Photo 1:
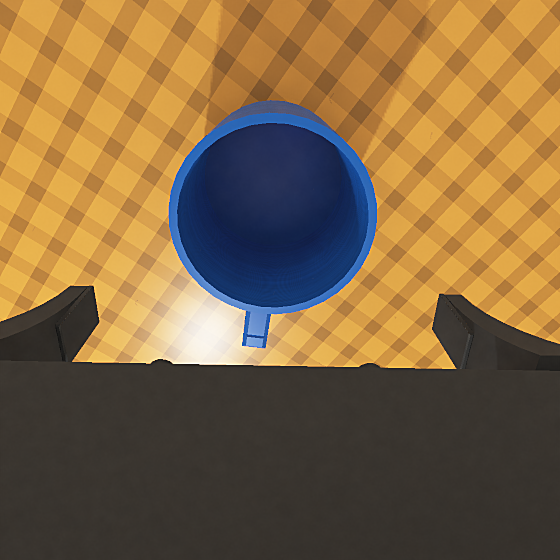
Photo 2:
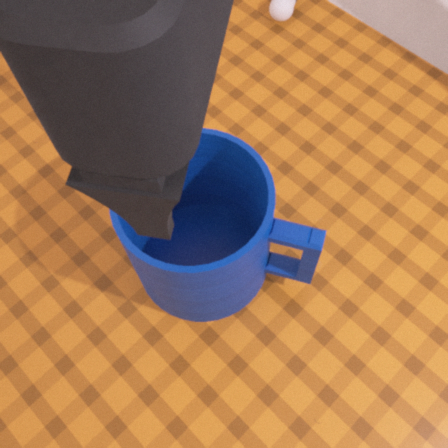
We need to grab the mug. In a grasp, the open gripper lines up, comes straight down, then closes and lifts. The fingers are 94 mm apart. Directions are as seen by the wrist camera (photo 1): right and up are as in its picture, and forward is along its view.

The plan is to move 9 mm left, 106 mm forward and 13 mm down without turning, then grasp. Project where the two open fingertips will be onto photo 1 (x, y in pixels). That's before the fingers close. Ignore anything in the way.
(164, 318) and (346, 322)

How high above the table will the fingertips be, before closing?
56 mm

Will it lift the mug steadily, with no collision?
Yes

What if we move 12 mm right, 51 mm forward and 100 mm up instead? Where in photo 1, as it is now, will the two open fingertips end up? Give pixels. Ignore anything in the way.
(182, 41) and (420, 50)

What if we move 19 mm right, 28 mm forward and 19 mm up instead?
(187, 243) and (461, 250)

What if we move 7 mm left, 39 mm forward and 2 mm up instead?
(122, 293) and (380, 299)
